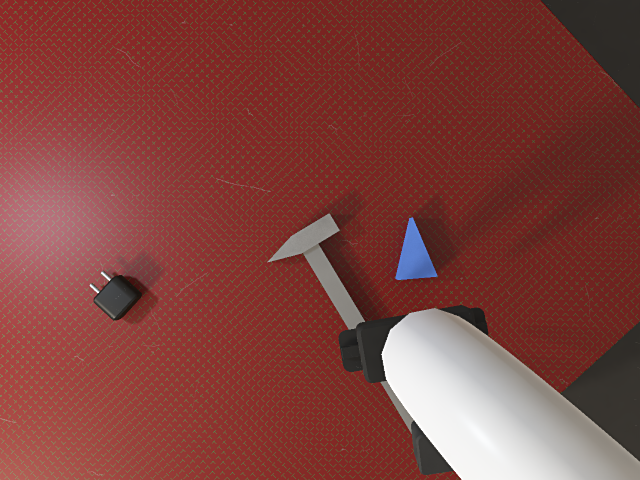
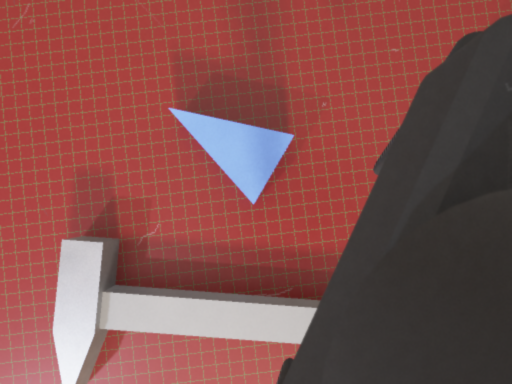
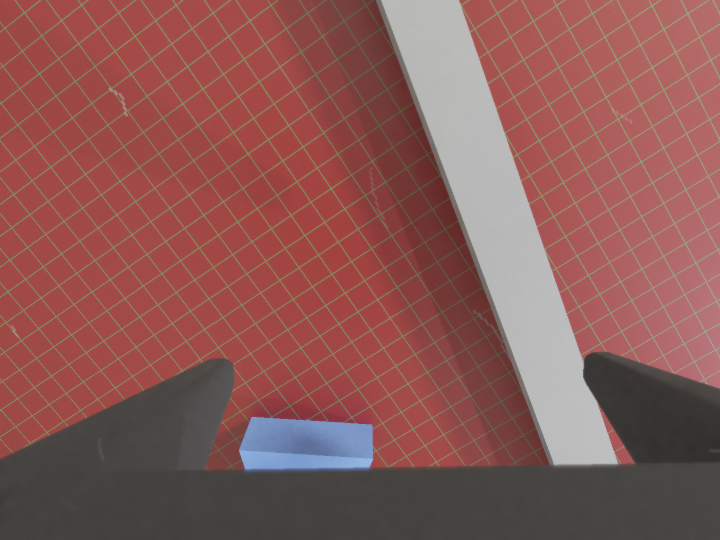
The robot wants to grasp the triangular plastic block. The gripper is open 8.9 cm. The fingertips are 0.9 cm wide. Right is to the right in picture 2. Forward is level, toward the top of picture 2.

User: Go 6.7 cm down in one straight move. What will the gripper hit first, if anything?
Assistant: The hammer
